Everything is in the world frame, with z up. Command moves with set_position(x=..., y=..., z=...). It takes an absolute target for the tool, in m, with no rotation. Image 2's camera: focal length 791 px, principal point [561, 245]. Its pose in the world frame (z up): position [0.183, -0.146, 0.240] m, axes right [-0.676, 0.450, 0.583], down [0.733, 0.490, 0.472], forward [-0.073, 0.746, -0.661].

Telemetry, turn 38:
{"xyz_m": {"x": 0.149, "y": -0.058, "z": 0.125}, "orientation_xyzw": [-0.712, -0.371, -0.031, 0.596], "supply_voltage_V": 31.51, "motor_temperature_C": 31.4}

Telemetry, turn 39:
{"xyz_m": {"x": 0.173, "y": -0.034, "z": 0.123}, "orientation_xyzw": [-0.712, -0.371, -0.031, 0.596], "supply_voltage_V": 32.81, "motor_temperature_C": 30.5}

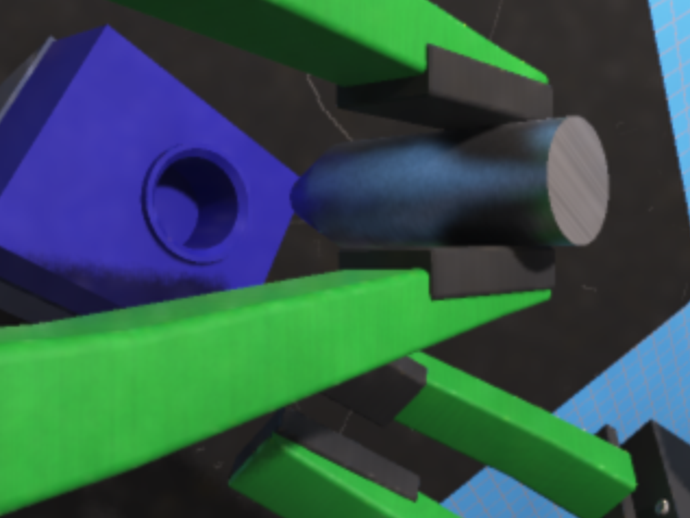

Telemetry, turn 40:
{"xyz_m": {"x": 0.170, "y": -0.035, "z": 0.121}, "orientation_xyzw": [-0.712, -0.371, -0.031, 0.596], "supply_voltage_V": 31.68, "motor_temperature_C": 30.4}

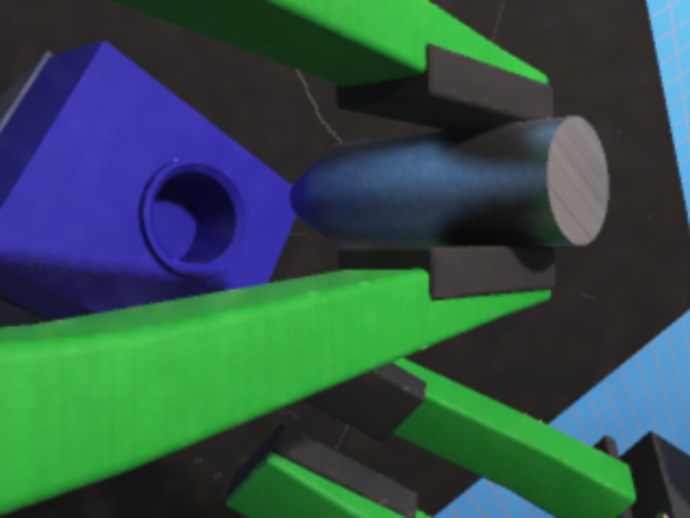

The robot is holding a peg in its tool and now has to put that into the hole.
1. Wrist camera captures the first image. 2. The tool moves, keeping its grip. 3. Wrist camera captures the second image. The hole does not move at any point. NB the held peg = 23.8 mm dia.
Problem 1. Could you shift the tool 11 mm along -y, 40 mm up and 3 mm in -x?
set_position(x=0.167, y=-0.046, z=0.161)
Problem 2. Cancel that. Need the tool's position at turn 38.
{"x": 0.149, "y": -0.058, "z": 0.125}
